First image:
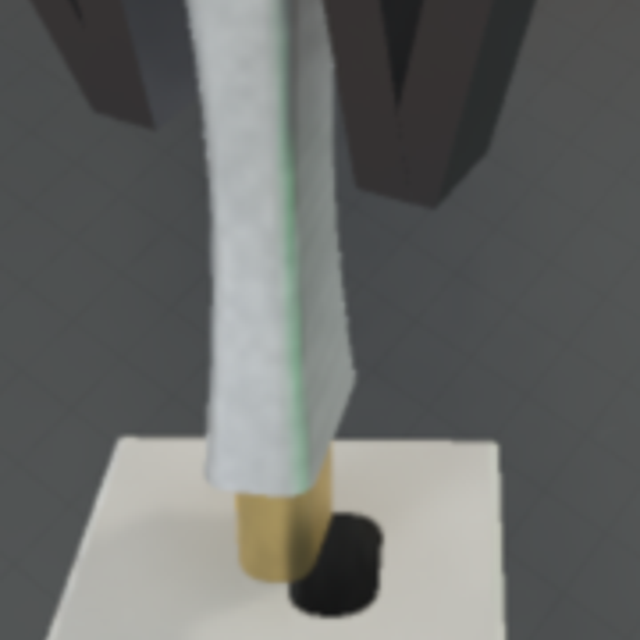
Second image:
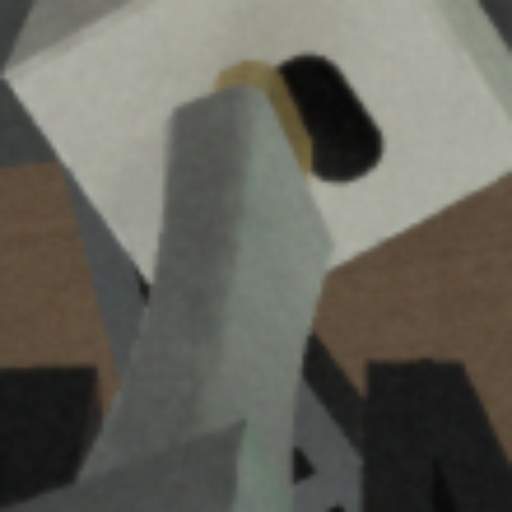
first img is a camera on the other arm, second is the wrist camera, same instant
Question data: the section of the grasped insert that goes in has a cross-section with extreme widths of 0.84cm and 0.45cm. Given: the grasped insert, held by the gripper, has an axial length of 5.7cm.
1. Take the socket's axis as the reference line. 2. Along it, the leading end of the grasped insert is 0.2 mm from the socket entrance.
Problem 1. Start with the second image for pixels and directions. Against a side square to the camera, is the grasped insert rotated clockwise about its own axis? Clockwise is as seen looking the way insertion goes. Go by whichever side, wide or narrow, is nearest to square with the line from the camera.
no
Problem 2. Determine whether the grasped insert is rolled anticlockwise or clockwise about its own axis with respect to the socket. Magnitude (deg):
clockwise, 8°
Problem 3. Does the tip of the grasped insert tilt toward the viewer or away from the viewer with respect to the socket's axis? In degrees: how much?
0°
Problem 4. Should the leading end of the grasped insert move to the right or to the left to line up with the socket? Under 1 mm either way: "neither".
right
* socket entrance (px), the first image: (336, 562)
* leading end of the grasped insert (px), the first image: (287, 537)
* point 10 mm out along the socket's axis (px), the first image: (333, 419)
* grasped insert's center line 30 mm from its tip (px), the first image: (270, 70)
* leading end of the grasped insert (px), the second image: (262, 118)
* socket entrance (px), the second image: (323, 119)
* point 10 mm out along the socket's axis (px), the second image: (313, 207)
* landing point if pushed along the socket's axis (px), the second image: (263, 117)
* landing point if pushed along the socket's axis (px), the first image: (287, 539)
